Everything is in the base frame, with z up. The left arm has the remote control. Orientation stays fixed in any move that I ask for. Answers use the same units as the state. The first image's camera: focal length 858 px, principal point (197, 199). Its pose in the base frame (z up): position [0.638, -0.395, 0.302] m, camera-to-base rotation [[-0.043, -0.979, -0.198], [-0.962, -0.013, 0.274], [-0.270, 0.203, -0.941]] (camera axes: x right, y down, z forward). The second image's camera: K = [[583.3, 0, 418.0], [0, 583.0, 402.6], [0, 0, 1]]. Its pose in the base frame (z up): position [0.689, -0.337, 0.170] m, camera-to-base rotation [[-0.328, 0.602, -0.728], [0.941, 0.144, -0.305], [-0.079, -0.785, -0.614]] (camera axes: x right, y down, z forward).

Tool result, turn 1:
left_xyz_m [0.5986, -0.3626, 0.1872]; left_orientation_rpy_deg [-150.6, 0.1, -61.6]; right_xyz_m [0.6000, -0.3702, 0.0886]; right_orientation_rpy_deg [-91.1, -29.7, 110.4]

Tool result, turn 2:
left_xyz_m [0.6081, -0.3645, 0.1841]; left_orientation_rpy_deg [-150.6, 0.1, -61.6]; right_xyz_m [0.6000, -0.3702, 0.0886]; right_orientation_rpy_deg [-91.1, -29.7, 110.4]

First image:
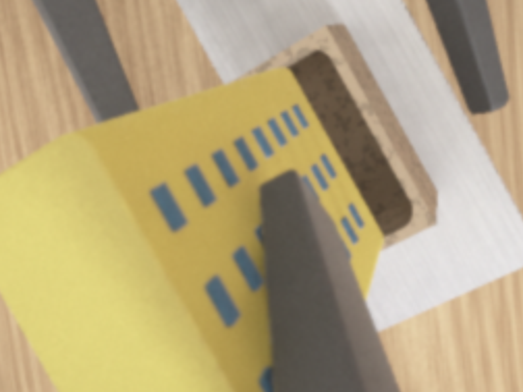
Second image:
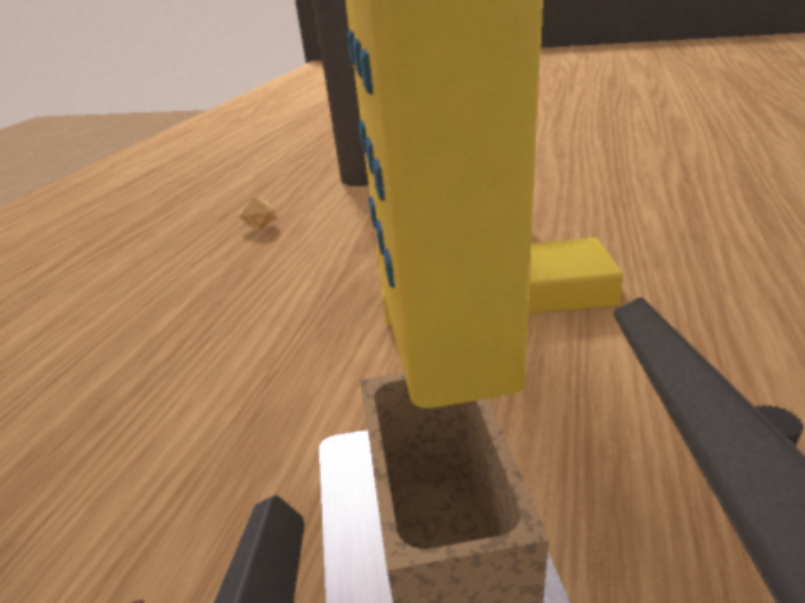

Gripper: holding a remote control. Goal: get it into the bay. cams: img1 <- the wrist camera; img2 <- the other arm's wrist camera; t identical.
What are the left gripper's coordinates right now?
[0.6081, -0.3645, 0.1841]
